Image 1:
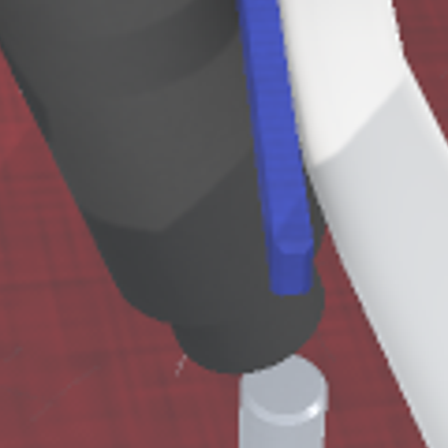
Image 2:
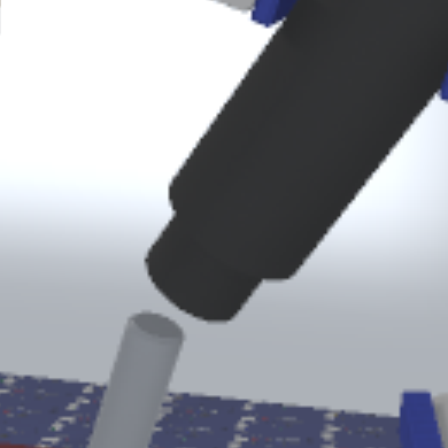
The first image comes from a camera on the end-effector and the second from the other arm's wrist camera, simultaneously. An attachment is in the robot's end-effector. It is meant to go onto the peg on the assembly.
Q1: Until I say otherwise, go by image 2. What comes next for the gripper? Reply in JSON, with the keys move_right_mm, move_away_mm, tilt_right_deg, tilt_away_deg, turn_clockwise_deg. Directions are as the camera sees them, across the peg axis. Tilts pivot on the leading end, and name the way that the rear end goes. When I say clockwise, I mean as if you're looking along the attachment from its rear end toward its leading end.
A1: {"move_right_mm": -2.2, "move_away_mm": 2.2, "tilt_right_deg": -16, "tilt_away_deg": 6, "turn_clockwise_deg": 0}
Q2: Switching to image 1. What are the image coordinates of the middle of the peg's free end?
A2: (284, 384)
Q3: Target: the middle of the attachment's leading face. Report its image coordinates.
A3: (250, 311)
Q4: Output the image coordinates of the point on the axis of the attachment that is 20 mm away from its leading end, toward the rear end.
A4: (173, 134)
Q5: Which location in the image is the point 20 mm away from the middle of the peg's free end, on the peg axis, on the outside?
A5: (293, 212)
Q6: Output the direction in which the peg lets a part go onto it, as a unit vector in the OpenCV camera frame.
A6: [0.02, 0.79, 0.61]
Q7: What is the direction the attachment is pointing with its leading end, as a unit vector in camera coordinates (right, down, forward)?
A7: [0.31, 0.77, 0.56]
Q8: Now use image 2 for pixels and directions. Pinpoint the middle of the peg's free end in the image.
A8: (157, 325)
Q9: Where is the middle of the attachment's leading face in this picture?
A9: (190, 285)
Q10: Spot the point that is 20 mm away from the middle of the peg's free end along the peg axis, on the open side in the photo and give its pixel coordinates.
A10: (208, 167)
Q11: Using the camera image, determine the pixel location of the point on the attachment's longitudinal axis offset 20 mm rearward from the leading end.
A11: (289, 151)
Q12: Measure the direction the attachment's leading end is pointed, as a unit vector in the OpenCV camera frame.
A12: [-0.51, 0.67, 0.53]
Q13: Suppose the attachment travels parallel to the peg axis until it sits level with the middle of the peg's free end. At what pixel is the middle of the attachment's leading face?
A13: (173, 339)
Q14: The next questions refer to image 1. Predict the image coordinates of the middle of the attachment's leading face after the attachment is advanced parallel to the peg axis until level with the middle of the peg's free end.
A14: (248, 369)
